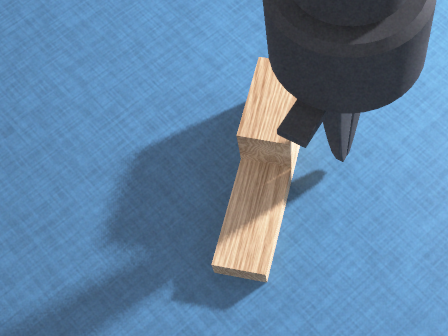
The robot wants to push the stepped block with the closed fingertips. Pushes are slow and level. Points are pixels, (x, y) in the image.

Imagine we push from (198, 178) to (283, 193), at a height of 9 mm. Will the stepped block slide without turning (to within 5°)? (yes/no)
no
